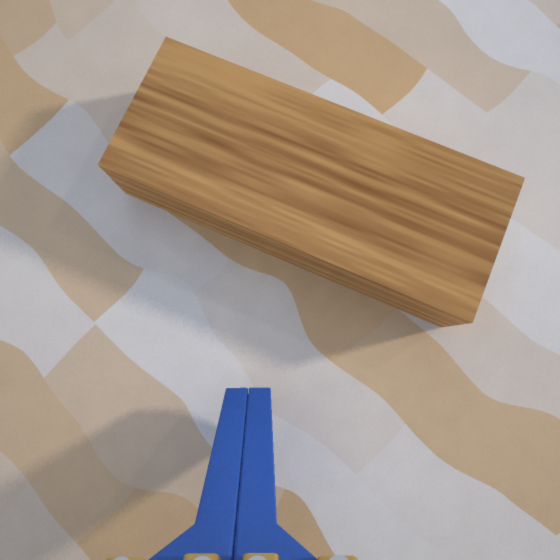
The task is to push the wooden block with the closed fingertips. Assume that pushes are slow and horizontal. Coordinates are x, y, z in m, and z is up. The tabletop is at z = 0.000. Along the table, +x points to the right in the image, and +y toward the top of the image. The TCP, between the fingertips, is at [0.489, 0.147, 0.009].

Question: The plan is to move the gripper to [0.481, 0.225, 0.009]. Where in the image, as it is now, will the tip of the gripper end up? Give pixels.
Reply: [225, 164]

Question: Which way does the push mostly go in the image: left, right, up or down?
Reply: up

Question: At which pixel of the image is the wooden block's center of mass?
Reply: [307, 186]

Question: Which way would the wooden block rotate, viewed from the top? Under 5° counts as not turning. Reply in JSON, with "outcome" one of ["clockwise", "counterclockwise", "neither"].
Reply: {"outcome": "clockwise"}
